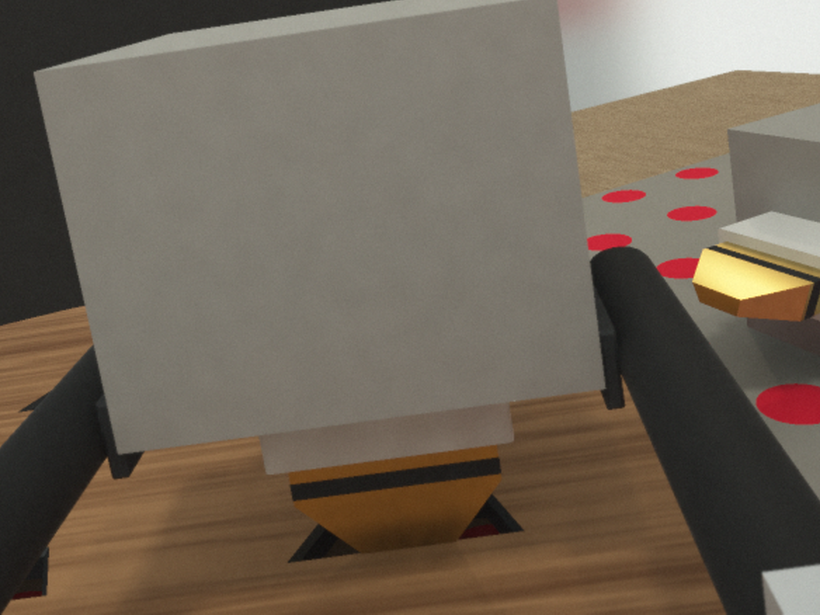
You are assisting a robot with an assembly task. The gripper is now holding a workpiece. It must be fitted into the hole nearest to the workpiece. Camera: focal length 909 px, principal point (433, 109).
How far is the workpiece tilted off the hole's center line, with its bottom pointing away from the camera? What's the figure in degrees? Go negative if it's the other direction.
0.2
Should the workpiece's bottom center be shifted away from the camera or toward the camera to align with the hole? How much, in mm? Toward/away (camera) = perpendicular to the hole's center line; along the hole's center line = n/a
4.9 mm away
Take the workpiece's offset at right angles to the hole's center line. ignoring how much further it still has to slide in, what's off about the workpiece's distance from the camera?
it's too close
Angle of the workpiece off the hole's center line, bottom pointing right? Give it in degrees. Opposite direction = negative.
-0.3
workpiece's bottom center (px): (409, 539)
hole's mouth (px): (406, 521)
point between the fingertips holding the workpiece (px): (376, 310)
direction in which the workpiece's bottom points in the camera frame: [0.15, 0.98, 0.16]
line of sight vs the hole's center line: 57.1 deg
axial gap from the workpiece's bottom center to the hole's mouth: 0.2 mm
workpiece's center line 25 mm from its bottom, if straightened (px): (383, 386)
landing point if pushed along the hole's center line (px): (409, 540)
